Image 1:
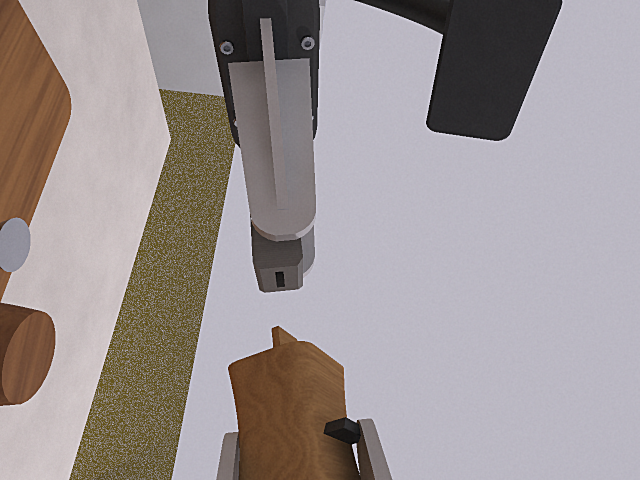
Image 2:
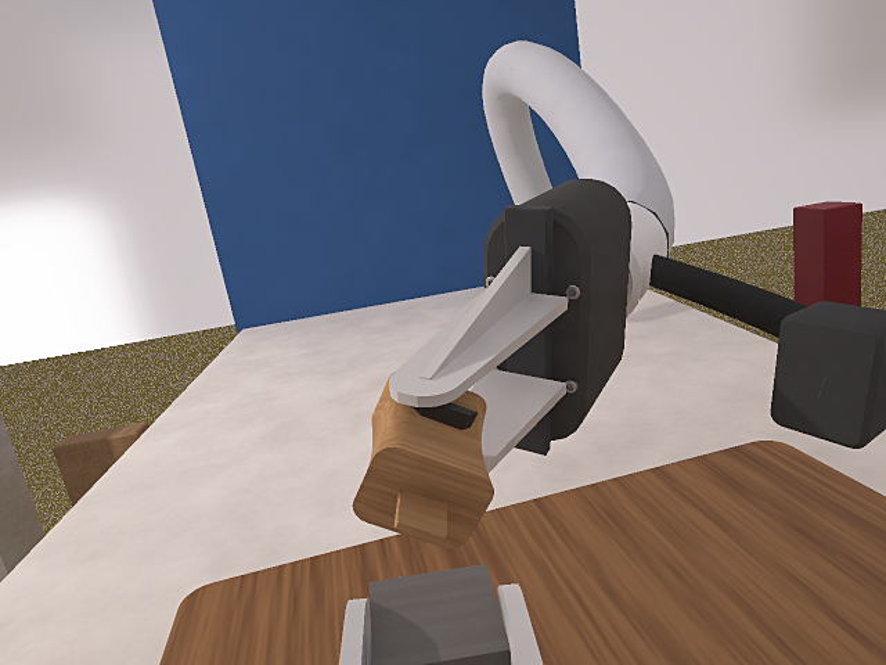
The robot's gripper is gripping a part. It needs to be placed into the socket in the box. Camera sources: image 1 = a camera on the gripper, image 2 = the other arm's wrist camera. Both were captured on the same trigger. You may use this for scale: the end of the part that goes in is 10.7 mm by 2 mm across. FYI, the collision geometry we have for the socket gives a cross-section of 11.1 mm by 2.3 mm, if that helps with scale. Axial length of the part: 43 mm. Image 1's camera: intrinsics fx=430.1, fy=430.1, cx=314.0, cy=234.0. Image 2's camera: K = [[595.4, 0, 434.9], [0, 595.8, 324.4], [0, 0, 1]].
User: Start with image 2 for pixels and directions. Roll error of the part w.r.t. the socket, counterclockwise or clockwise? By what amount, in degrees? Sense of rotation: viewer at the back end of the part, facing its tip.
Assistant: counterclockwise, 26°
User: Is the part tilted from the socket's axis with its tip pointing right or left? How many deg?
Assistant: left, 10°
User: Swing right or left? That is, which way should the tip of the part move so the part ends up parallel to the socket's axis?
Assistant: right
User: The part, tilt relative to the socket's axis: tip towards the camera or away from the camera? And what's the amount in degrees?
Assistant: away, 1°
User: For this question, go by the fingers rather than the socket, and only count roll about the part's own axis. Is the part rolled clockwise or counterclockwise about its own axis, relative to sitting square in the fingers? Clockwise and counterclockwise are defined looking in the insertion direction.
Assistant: counterclockwise
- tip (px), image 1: (284, 333)
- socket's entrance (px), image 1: (280, 279)
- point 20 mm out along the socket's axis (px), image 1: (286, 351)
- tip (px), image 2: (420, 533)
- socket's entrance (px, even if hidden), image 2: (430, 594)
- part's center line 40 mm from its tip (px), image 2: (428, 419)
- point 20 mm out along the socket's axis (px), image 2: (417, 517)
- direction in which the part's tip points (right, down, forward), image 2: [-0.03, 0.43, -0.90]
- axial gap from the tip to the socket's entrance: 0.0154 m
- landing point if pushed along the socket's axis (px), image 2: (430, 593)
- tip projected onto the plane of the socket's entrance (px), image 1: (280, 279)
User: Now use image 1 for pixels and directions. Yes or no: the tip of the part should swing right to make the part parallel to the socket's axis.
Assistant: yes
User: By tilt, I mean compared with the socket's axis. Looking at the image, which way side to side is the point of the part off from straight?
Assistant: Left
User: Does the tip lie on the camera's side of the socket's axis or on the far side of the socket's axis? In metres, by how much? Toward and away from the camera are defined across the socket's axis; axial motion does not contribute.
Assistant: camera's side, 0.0001 m
